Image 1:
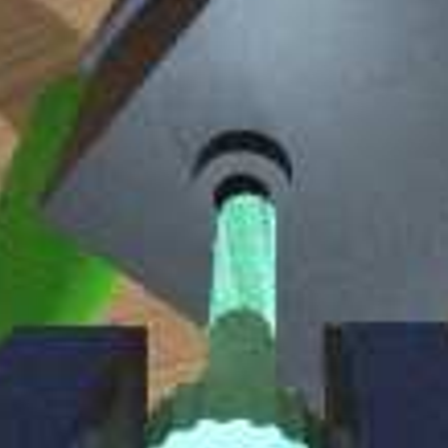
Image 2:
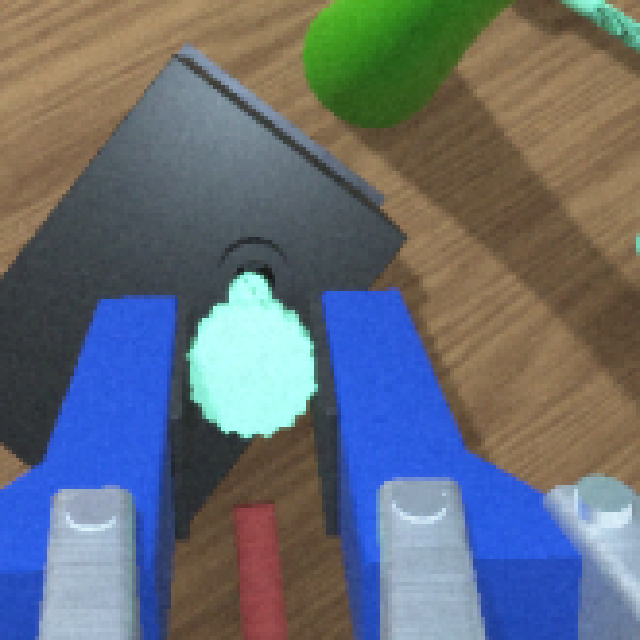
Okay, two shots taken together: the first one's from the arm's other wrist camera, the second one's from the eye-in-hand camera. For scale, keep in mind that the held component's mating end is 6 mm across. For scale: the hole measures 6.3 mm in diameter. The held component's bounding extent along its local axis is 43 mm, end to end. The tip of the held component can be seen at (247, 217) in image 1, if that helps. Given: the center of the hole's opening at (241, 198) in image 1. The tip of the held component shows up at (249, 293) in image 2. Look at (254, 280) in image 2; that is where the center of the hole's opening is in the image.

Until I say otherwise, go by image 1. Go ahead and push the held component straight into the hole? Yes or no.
No. Move the held component 0.7 mm to the left and 0.9 mm away from the viewer. Then guide it straight in.
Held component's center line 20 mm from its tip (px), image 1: (241, 322)
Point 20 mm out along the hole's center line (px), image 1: (235, 294)
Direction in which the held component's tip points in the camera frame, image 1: [0.04, -0.30, 0.95]
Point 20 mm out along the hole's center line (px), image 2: (256, 307)
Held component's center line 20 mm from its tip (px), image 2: (250, 323)
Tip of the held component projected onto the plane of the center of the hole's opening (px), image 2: (249, 285)
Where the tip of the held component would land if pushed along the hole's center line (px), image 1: (248, 191)
